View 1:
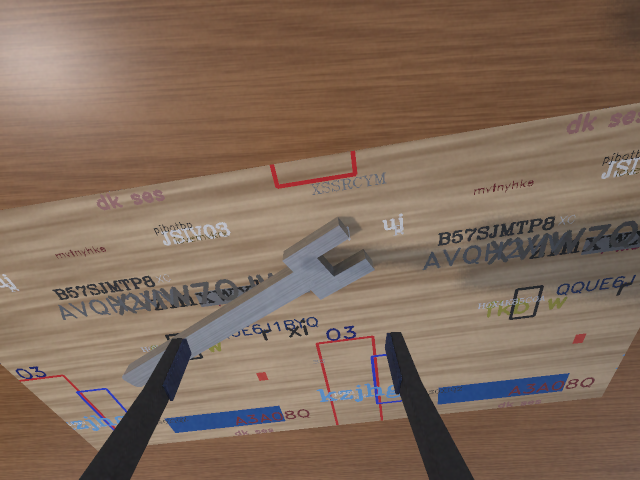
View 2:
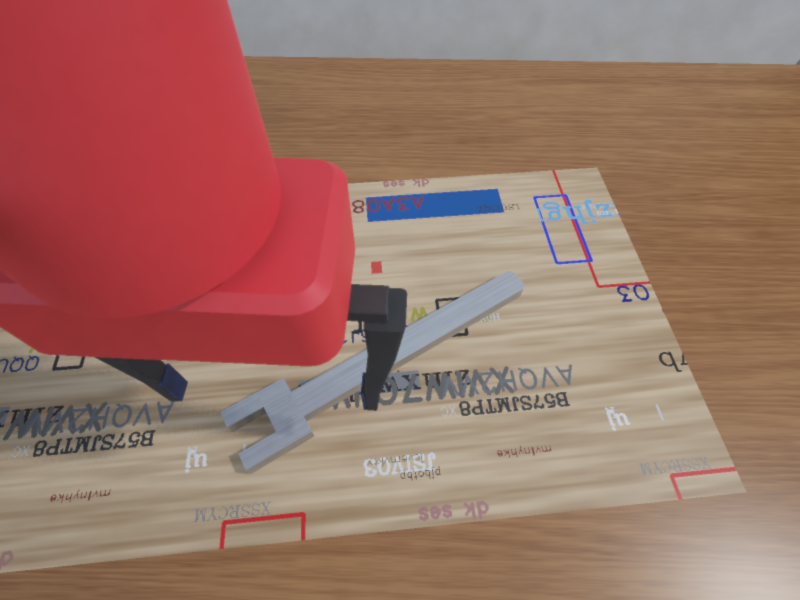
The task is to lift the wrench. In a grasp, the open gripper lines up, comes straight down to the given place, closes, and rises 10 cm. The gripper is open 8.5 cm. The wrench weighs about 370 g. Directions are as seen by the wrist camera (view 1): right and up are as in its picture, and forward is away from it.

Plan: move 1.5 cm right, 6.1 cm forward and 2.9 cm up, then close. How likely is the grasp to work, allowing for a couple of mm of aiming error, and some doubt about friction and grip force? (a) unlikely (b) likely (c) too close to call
b

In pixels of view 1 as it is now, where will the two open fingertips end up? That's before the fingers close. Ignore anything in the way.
(253, 266) and (388, 262)

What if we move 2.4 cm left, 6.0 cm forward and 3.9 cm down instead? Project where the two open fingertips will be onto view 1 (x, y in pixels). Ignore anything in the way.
(191, 376) and (327, 372)

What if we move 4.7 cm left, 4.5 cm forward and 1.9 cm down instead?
(140, 352) and (288, 347)

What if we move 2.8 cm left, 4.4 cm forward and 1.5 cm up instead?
(173, 293) and (321, 289)

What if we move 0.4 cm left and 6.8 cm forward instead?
(226, 310) and (356, 306)

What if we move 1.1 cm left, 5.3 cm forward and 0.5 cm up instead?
(208, 306) and (349, 302)

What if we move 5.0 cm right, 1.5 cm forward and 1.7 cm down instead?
(307, 370) and (483, 365)

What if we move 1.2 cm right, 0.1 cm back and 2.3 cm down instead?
(216, 400) and (414, 395)

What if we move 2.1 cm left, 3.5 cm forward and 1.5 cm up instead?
(178, 295) and (333, 291)
